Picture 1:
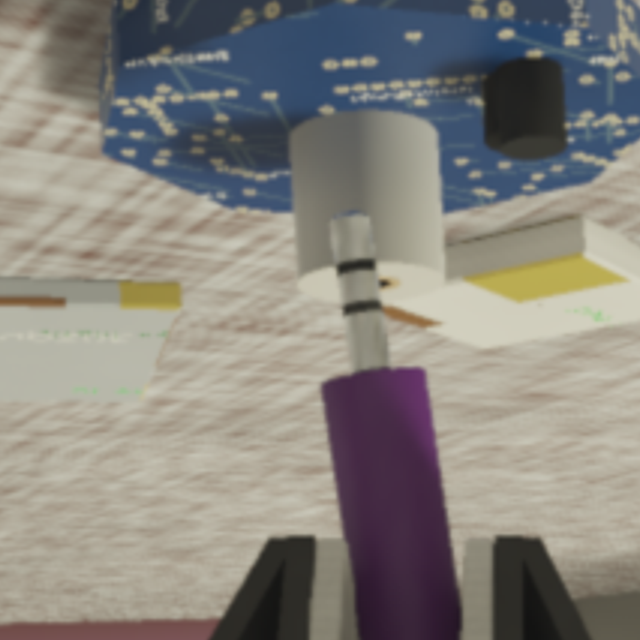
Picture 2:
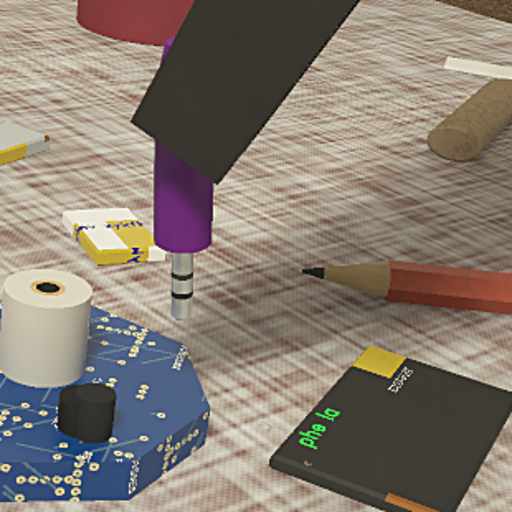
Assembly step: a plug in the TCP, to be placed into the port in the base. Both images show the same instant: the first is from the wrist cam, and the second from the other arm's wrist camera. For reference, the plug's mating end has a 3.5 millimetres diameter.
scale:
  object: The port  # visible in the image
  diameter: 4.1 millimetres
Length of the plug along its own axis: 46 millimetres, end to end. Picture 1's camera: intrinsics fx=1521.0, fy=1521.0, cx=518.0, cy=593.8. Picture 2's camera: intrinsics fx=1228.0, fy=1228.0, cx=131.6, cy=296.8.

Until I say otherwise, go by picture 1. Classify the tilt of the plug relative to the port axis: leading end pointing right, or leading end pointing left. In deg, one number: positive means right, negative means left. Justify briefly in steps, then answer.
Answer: Leading end at (348, 214)
30 mm back along its center line: (401, 561)
If it were straight, that would be at (366, 563)
The difference has a component of 34.3 px right
At about 11.78 px/mm, that's 34.3 / 11.78 = 2.9 mm
Its back end leans asin(2.9 / 30) = 6° that way, so its leading end points left
Final answer: -6
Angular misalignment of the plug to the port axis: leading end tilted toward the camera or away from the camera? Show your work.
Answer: If it were straight, the plug would be seen about 72° from end-on
It's seen about 77° from end-on
Its back end leans 77 - 72 = 5° away from the camera, so its leading end points toward the camera
Final answer: Toward
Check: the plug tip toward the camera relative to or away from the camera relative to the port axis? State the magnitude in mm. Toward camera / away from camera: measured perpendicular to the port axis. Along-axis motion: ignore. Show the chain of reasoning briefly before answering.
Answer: Picture 1: leading end at (348, 214), port at (371, 283)
Picture 2: leading end at (181, 316), port at (47, 287)
Let g be the gap along the axis, d the offset away from picture 1's camera, and s the offset to the right in picture 1
s ≈ -1.8 mm
In picture 1 it looks -5.8 mm out along the axis: 0.96 g + 0.26 d = -5.8
In picture 2 it looks 22.1 mm across the axis (right is positive): -0.92 d - 0.39 s = 22.1
Solving: g = 0.3 mm, d = -23.3 mm
Final answer: Toward, 23.3 mm
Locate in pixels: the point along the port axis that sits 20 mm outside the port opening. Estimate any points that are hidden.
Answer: (382, 480)
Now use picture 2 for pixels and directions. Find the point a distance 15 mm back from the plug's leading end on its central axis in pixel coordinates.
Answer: (182, 234)
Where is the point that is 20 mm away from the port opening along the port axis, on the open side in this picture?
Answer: (57, 176)
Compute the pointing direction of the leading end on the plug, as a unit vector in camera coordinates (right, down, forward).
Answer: [0.01, 0.87, 0.49]
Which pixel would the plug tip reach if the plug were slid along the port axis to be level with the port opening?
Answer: (181, 318)
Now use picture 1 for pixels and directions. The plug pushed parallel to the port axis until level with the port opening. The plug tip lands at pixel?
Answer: (347, 211)
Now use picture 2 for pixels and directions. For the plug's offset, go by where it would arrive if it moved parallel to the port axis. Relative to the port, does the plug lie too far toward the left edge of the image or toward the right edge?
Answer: It lies too far toward the right edge.
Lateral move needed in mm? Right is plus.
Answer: -22.5 mm
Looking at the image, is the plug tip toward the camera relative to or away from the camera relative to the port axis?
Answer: Toward
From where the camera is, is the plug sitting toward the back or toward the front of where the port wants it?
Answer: front
